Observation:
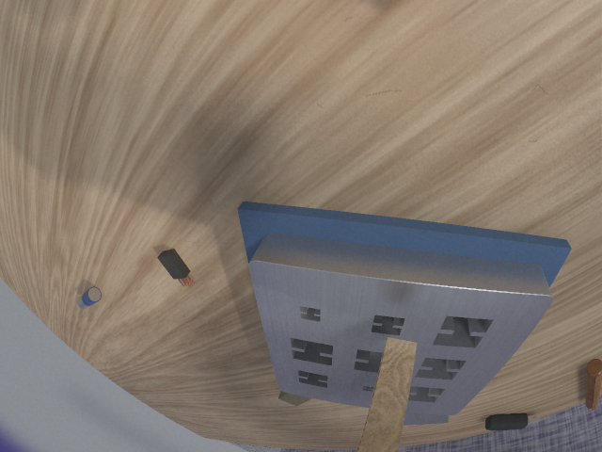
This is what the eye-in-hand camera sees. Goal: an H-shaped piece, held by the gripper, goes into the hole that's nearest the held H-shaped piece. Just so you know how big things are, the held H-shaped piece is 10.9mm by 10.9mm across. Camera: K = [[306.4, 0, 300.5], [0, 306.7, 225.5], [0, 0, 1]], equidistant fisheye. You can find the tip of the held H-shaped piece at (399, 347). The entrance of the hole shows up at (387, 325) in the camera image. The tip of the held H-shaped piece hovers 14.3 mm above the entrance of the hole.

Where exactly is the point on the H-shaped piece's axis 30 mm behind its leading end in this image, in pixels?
(383, 423)
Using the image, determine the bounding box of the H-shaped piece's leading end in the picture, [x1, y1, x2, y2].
[383, 337, 416, 357]
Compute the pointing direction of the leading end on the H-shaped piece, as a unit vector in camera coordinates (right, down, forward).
[0.34, -0.57, 0.75]
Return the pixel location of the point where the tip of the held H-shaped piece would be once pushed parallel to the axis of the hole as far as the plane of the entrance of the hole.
(401, 317)
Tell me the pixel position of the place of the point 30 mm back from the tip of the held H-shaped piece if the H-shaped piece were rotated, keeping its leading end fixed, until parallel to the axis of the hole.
(391, 424)
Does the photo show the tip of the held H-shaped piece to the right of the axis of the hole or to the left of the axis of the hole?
Right
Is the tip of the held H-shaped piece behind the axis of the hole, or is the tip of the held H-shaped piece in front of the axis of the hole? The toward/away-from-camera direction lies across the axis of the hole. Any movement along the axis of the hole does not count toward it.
In front
